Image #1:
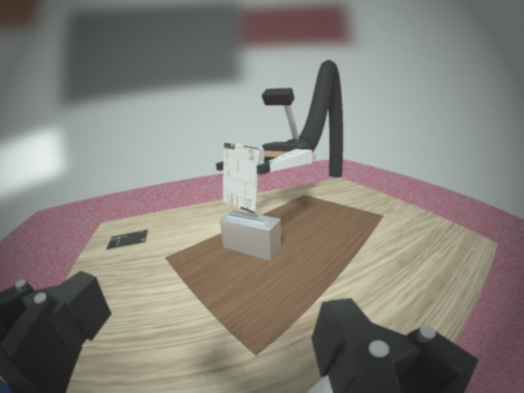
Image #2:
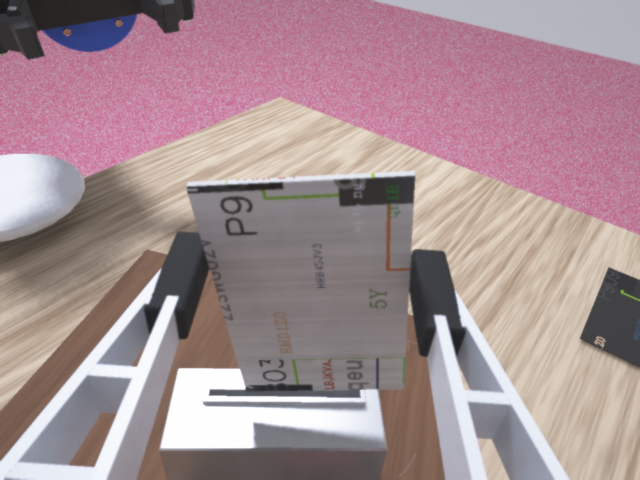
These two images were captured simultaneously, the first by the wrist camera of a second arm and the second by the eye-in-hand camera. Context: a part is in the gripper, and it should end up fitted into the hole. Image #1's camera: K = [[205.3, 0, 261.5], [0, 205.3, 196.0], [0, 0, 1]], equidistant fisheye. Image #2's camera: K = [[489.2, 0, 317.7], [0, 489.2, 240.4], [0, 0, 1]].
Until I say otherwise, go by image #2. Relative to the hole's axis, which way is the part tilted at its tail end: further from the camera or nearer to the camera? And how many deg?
1 degree nearer
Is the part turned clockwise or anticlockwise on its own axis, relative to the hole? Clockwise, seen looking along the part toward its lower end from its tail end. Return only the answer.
clockwise
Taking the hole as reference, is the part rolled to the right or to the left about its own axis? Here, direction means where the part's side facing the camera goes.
left
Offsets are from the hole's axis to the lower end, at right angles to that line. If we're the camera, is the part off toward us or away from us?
toward us
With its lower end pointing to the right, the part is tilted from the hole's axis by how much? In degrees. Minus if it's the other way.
8
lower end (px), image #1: (238,207)
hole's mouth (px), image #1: (245,217)
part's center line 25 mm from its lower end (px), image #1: (239,191)
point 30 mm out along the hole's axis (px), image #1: (243,198)
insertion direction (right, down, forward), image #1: [0.05, 0.94, 0.34]
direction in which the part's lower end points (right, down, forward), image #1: [-0.08, 0.91, 0.40]
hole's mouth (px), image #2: (285,393)
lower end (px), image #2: (323,387)
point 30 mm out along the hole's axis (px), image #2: (287,344)
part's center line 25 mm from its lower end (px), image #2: (318,345)
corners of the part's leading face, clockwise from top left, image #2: (247,386), (402,383), (403,389), (246,391)
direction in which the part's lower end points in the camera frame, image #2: [0.08, 0.77, 0.63]
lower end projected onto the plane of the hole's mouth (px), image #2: (321,405)
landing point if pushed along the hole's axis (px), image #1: (239,214)
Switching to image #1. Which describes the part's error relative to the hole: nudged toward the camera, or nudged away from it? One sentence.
It's nudged away from the camera.
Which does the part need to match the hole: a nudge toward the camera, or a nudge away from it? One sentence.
It needs a nudge toward the camera.
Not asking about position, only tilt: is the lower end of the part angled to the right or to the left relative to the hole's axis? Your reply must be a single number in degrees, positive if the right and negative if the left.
-7
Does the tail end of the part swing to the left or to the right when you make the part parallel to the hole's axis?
left
